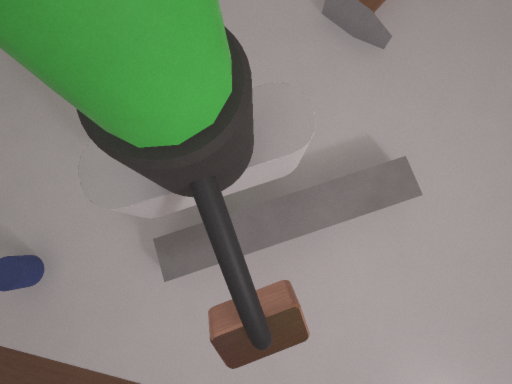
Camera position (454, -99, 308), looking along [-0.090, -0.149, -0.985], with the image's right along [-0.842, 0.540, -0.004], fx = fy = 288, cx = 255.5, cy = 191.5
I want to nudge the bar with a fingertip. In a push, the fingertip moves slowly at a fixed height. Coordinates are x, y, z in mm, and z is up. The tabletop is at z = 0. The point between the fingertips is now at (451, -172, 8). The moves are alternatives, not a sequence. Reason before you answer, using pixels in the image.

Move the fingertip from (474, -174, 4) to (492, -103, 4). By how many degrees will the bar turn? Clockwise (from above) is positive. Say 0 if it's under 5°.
Center of mass: (288, 217)
Path: (204, 193) to (224, 259)
Looking along the push, its line passes 76 mm right of the center of mass.
Pushing on the right turns it counterclockwise.
Answer: -19

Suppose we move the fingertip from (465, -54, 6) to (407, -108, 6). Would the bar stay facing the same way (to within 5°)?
Center of mass: (288, 217)
Path: (271, 287) to (290, 211)
Looking along the push, its line passes 1 mm right of the center of mass.
That leaves almost no lever to turn it.
Answer: Yes.
